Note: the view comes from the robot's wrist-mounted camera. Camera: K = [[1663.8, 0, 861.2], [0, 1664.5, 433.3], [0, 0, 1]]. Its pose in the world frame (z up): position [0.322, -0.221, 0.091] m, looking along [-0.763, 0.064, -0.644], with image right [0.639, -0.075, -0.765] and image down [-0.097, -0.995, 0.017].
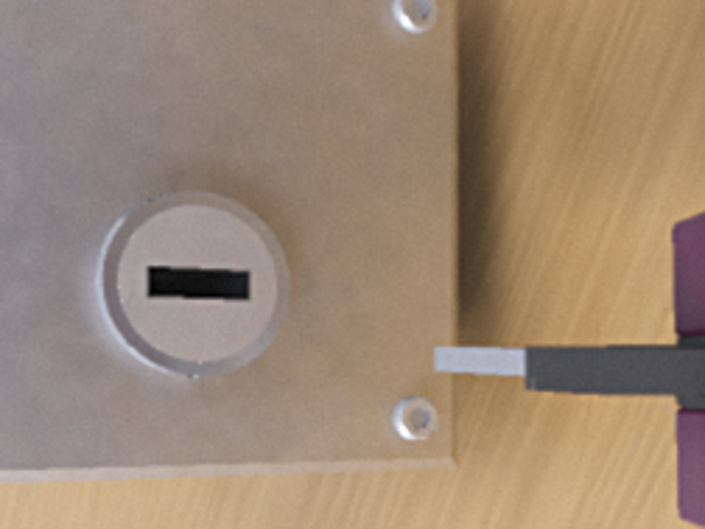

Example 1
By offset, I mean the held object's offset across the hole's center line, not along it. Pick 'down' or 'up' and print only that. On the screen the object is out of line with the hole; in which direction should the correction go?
up
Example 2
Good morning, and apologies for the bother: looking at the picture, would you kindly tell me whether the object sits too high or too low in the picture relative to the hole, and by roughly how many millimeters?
Too low, by 8.1 mm
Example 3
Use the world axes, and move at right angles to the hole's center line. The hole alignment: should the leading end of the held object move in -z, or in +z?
+z
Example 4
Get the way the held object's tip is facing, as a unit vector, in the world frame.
[-0.99, 0.15, -0.05]
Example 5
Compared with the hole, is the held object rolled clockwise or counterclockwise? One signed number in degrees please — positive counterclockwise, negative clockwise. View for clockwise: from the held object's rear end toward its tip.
1
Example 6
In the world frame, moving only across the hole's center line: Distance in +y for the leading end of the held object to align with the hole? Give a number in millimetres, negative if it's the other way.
6.7
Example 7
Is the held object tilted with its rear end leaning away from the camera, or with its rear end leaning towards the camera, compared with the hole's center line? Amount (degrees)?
towards, 3 degrees
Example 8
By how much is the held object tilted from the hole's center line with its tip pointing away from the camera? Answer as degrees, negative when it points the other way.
3
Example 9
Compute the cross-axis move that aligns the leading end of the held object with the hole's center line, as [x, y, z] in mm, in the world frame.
[0.9, 6.7, 19.6]
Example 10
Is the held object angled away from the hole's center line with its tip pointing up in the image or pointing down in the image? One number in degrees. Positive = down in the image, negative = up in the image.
-1
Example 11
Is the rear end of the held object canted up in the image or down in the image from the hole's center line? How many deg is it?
down, 1 degree
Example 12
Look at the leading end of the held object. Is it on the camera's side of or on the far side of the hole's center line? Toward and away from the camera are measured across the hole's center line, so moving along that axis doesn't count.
far side
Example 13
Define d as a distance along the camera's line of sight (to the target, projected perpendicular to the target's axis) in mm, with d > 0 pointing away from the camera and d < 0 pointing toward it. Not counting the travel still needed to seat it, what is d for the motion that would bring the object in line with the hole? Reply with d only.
-19.1
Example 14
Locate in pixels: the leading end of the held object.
(465,357)
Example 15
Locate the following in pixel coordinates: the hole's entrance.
(199,283)
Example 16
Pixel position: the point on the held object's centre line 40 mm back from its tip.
(683,367)
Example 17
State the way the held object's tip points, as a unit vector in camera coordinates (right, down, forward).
[-0.60, -0.05, 0.80]
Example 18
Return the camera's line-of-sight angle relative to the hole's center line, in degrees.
19 degrees
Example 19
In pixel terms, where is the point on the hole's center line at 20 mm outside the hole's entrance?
(279,275)
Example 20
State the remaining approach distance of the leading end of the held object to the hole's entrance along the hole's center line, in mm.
15.4 mm
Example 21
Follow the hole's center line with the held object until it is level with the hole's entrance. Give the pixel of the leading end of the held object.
(396,357)
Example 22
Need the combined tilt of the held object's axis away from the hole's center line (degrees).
3 degrees
